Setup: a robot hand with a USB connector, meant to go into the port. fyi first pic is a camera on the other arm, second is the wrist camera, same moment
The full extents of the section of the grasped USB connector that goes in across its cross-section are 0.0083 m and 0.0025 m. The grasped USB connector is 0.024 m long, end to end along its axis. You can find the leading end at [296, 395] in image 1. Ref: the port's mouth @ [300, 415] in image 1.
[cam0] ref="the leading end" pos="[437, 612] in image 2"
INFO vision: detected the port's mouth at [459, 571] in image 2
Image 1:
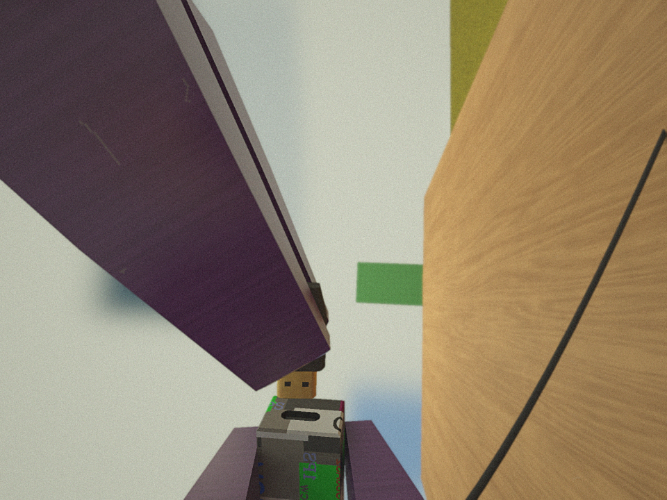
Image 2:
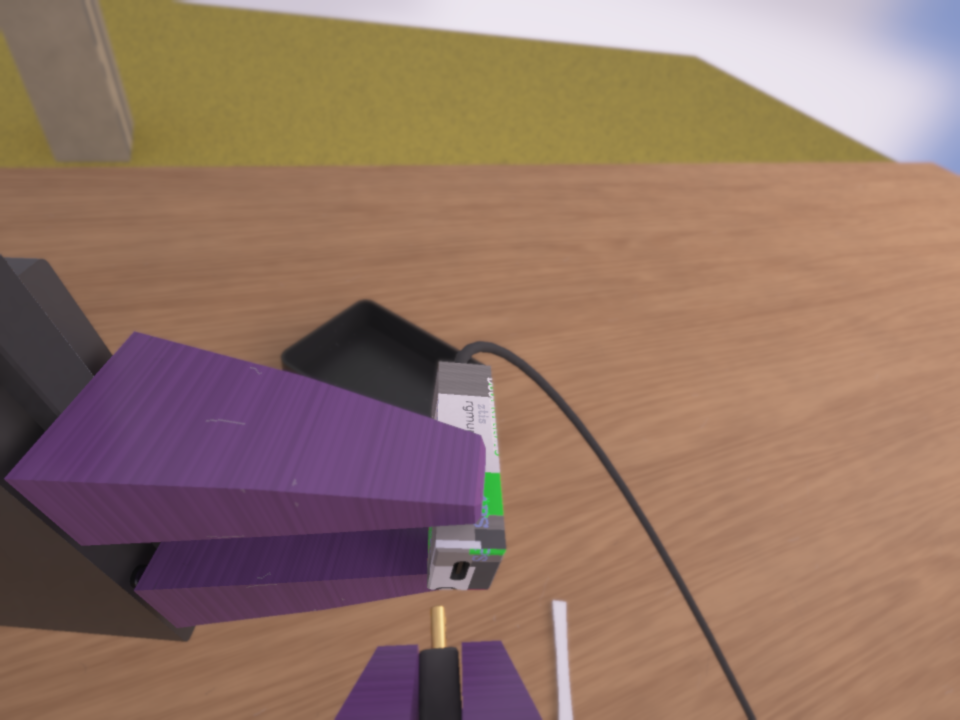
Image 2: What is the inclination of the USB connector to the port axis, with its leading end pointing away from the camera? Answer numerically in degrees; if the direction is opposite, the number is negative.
-1.8
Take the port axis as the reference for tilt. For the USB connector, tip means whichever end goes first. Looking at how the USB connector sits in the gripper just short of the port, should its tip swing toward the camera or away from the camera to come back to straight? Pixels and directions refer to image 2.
Its tip should swing 1.8° away from the camera.
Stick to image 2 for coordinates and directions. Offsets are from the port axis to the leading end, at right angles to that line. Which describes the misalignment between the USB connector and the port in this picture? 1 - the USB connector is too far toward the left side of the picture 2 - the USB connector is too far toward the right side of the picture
1
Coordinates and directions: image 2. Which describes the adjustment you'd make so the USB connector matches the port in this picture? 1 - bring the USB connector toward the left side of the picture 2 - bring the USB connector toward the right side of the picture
2
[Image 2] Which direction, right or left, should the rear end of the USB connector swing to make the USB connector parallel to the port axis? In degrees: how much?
2.9° left
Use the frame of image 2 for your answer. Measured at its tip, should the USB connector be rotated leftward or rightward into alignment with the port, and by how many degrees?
Rightward, 2.9°
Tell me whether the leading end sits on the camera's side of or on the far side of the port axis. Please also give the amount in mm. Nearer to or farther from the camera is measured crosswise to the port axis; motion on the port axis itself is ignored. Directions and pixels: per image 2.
0 mm
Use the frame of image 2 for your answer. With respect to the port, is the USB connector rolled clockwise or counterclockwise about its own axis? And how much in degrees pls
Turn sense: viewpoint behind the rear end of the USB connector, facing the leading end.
8.4° counterclockwise
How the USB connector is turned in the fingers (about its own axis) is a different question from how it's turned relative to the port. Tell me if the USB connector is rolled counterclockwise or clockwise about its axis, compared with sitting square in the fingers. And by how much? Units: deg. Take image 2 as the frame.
0.0°
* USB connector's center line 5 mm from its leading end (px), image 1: [297, 373]
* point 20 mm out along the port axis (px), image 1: [299, 332]
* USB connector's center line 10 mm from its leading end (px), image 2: [440, 676]
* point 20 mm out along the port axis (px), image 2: [462, 693]
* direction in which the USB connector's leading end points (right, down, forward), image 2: [-0.09, -0.73, 0.68]
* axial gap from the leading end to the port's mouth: 8 mm
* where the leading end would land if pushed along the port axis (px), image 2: [438, 570]
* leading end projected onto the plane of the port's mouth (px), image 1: [297, 427]
